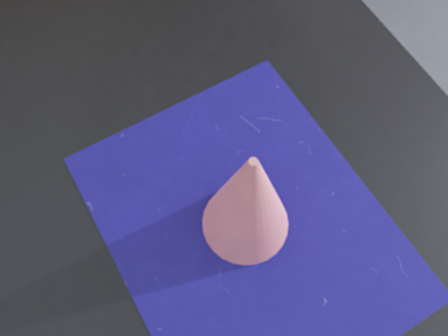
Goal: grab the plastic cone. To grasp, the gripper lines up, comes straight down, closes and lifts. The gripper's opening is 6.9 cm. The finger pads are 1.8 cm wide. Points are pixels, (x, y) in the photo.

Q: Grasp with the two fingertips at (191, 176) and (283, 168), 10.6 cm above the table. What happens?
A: It's held firmly, and lifts cleanly.
